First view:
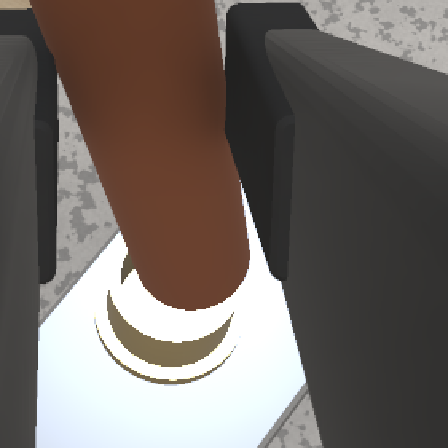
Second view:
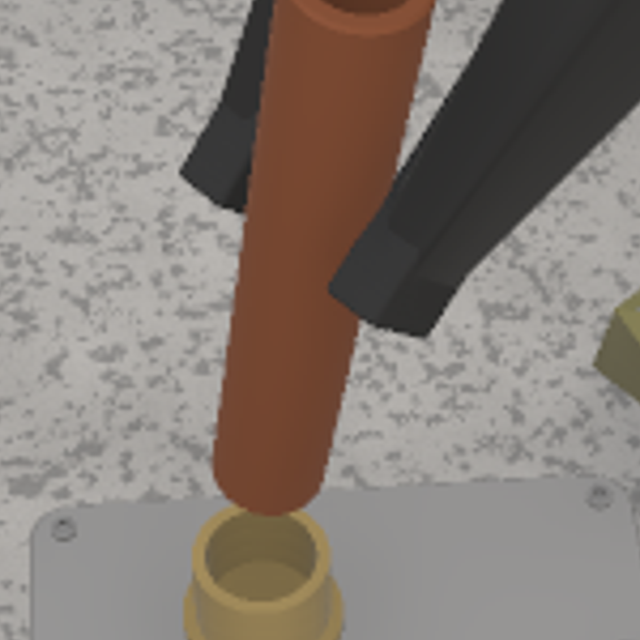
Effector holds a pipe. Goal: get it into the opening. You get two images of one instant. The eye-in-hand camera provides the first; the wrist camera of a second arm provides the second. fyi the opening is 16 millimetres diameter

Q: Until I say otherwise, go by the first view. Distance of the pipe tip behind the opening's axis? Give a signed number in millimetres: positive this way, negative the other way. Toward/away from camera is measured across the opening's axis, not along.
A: -2.5

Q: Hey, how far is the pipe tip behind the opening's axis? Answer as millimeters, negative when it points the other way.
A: -2.5

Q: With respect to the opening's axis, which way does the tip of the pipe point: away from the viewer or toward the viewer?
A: away

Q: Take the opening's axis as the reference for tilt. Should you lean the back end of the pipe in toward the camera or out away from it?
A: away

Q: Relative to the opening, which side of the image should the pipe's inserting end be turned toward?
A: Left

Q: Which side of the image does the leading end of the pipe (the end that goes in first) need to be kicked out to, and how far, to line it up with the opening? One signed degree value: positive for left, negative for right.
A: 9°

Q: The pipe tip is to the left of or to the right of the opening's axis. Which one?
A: right

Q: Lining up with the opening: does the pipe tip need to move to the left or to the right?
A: left
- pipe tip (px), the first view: (191,255)
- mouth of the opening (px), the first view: (174,277)
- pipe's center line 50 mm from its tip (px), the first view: (146,86)
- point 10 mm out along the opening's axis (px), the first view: (179,253)
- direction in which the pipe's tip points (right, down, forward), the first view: [0.21, 0.41, 0.89]
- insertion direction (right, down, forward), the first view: [0.05, 0.42, 0.91]
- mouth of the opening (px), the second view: (261,555)
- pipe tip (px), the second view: (268,465)
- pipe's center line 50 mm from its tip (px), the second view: (310,242)
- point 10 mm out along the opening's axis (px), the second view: (259,513)
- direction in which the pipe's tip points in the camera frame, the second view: [-0.10, 0.44, 0.89]
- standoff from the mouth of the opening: 17.2 mm
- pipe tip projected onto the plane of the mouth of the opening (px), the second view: (270,539)
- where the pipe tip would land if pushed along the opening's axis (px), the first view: (182,295)

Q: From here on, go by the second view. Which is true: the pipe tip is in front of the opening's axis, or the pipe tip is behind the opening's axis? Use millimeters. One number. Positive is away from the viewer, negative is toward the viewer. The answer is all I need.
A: +2.7
